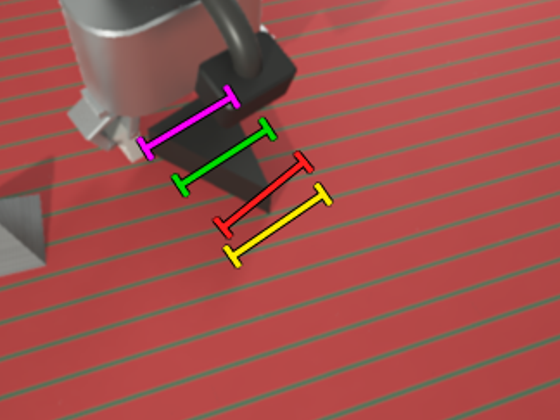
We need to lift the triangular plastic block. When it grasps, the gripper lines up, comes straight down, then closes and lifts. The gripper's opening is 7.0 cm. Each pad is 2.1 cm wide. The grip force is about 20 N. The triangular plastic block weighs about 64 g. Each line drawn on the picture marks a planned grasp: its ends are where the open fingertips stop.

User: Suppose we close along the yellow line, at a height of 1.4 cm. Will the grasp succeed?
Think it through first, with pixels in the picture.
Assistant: Open fingertips: (232, 256) and (323, 194)
Way in: clear.
Between the pads: nothing. They close 0.4 cm to the side of it.
Answer: No
